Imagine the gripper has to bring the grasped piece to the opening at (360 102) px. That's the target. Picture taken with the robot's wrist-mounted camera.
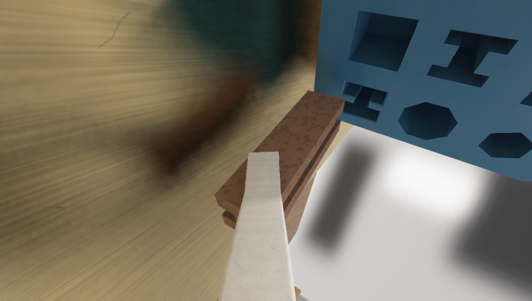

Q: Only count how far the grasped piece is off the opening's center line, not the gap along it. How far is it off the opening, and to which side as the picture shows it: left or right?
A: 19.8 mm to the left
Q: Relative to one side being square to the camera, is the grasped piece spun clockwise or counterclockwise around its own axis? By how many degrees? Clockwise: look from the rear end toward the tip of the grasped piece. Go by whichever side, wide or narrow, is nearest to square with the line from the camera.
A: counterclockwise, 23°
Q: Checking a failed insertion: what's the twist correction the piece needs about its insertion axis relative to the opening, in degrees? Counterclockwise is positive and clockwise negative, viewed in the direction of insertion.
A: -3°
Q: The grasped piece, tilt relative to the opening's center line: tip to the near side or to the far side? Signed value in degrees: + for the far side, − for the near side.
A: 9
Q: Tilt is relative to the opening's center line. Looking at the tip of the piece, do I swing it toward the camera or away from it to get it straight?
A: Toward
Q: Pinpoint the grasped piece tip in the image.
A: (323, 110)
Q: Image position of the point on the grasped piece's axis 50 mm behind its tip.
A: (291, 154)
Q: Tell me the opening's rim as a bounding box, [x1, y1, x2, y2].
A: [339, 82, 385, 122]
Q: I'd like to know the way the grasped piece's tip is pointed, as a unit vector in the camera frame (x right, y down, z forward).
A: [0.52, -0.62, 0.59]
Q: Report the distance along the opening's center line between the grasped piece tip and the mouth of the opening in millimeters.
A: 21.1 mm
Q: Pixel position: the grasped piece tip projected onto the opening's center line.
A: (350, 122)
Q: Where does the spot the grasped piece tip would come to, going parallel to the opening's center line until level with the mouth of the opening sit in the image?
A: (335, 93)
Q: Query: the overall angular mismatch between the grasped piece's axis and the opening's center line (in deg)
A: 9°
